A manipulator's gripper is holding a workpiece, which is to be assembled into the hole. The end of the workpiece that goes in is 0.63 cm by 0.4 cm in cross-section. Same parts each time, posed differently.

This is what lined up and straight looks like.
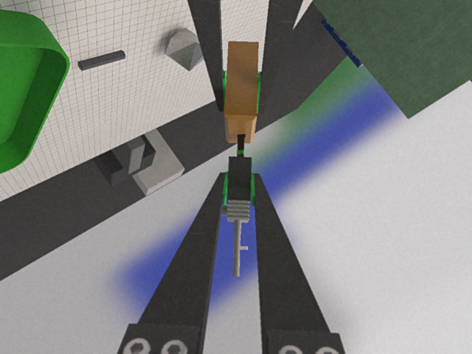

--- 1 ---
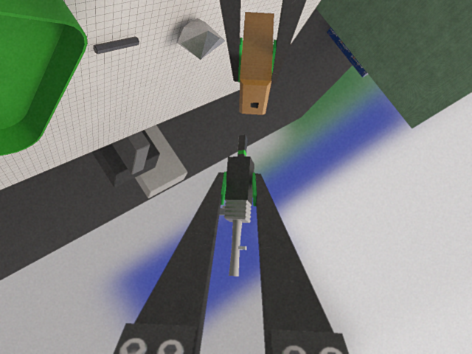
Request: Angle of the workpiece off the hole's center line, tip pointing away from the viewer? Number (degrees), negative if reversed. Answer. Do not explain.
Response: 0

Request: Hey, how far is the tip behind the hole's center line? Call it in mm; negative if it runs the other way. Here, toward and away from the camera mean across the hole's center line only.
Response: -0.3

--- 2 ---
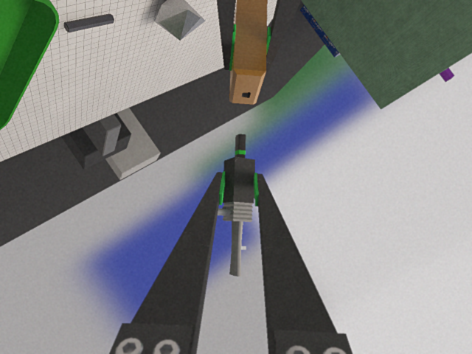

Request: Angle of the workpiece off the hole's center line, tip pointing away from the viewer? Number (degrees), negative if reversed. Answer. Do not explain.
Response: -4

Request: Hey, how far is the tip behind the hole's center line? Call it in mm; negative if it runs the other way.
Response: +2.3

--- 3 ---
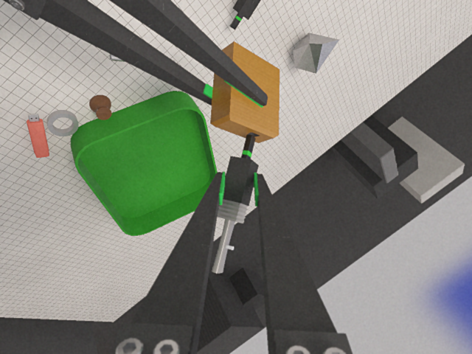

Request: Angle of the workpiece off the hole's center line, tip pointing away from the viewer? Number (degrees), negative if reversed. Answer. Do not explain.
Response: -7

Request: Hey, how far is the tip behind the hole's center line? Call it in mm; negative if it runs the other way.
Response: -0.9

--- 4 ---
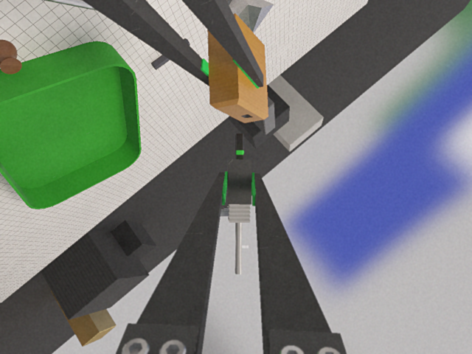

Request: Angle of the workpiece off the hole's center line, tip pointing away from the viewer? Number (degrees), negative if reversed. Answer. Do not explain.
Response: -6

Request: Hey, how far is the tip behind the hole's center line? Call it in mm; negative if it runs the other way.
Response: +1.7

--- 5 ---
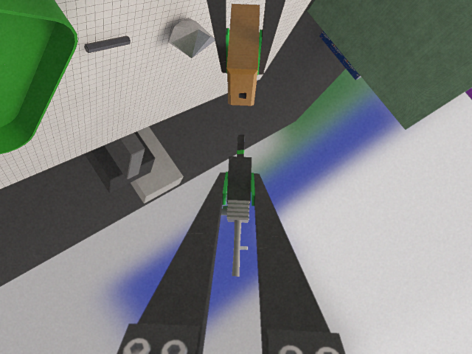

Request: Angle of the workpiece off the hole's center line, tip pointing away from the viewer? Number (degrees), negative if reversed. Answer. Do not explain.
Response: -2

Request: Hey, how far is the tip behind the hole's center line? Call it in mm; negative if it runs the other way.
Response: -1.1

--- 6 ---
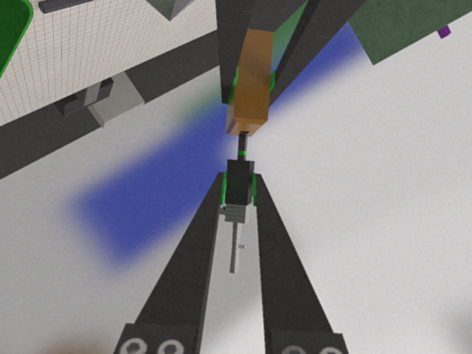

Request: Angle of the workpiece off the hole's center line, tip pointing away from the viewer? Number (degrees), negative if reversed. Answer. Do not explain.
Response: -6

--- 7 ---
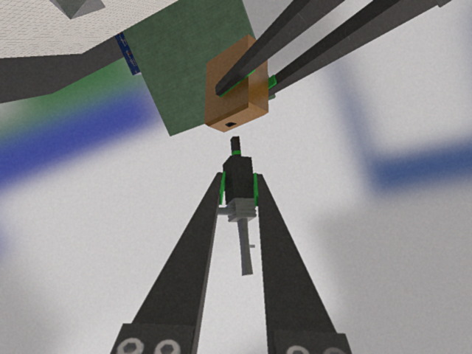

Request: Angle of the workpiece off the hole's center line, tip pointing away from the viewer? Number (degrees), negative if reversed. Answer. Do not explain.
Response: +4

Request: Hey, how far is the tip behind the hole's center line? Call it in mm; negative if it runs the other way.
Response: -2.8
